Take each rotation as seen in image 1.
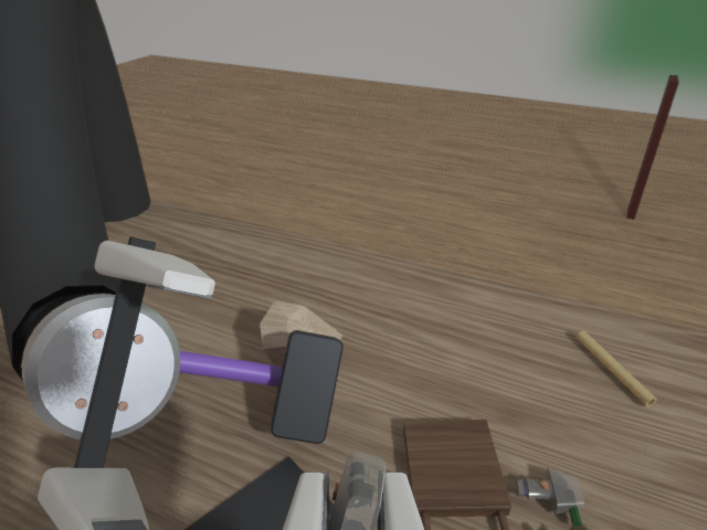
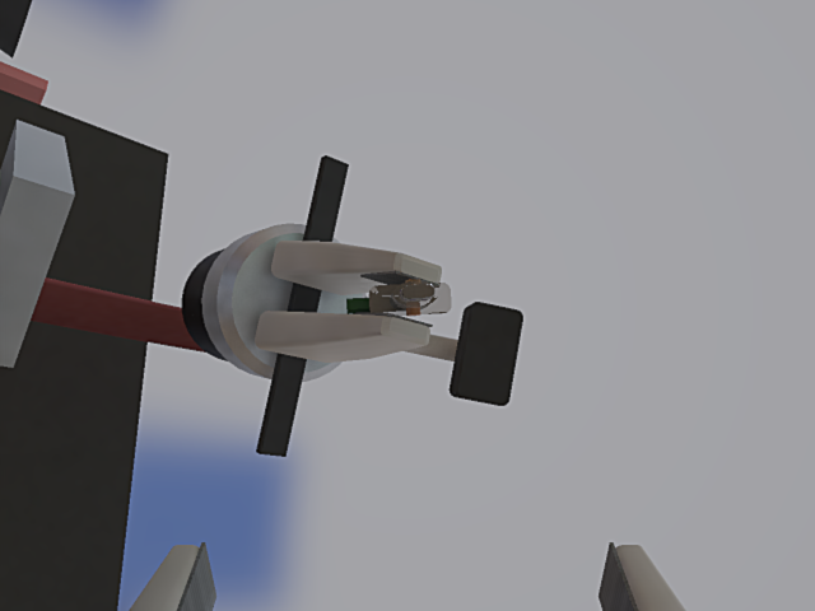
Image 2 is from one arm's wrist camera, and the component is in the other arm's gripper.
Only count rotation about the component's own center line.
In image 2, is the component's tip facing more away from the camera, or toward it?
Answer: Toward

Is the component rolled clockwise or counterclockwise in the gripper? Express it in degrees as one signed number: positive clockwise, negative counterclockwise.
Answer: 15
